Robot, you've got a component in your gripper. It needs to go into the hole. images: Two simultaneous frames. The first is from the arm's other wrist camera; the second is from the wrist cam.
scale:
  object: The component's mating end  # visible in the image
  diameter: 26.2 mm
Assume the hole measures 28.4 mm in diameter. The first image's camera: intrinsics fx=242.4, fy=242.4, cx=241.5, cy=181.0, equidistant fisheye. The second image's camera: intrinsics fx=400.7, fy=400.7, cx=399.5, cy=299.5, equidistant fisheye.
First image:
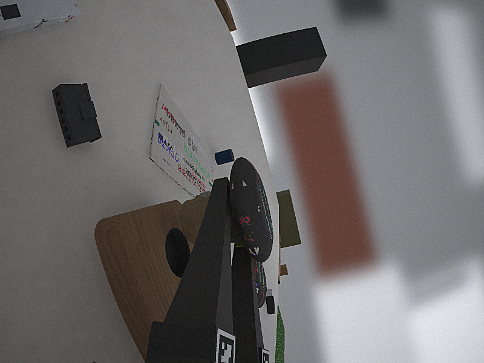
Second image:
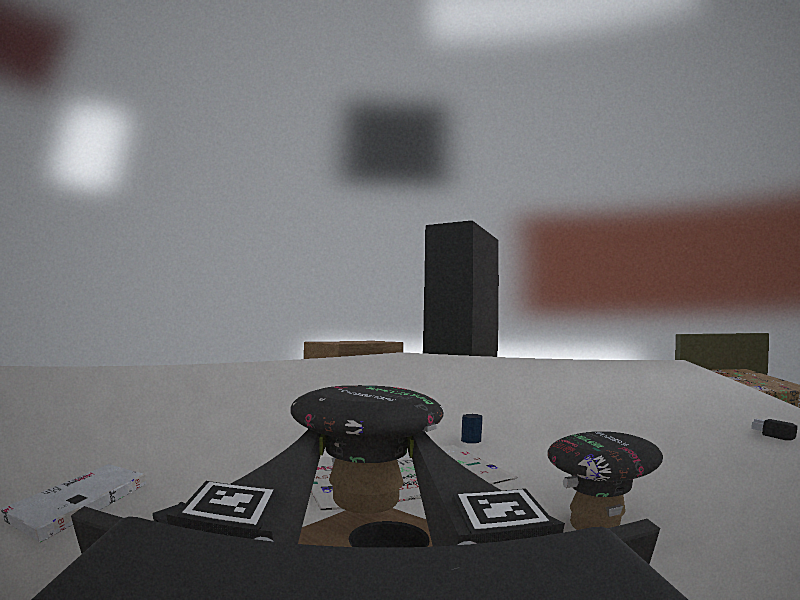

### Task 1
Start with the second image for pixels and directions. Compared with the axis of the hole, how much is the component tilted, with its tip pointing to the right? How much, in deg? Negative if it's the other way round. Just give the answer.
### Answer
0

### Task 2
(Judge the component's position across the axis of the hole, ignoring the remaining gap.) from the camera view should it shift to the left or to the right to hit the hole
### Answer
to the right

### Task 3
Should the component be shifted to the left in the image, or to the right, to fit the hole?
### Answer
It should be shifted to the right.

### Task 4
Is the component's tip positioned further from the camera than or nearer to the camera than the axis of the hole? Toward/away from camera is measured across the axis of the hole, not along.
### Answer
further

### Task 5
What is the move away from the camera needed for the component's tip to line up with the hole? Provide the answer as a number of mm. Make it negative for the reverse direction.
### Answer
-13.4
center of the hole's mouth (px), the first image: (179, 252)
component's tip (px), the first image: (190, 222)
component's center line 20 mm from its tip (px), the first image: (222, 216)
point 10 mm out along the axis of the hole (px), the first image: (194, 250)
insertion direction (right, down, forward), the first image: [-0.95, 0.23, 0.18]
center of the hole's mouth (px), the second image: (389, 538)
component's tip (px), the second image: (366, 500)
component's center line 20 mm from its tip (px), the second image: (366, 453)
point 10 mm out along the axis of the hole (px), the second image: (389, 516)
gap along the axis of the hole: 10.4 mm
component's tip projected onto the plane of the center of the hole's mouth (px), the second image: (365, 522)
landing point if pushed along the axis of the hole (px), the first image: (175, 225)
